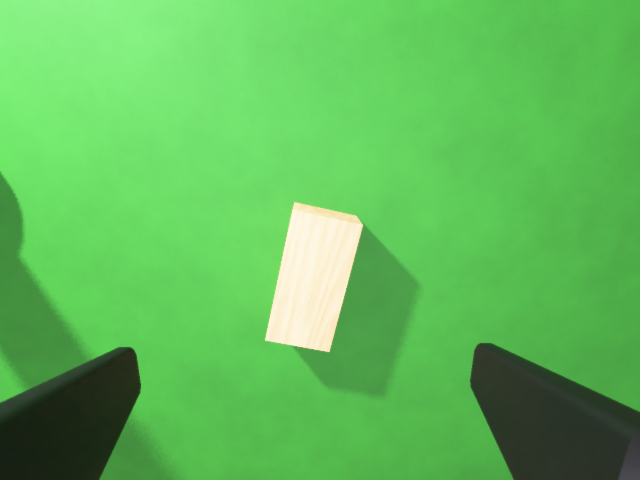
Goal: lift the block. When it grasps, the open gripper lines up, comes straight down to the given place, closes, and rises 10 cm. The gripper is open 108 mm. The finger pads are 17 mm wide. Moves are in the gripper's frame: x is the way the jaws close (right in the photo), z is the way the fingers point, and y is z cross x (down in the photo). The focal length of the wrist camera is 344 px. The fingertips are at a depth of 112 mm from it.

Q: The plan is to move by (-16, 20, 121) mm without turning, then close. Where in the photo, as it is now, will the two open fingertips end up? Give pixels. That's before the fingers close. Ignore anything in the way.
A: (204, 283) and (364, 283)

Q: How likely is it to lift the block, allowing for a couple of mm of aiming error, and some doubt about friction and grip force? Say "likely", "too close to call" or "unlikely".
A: likely
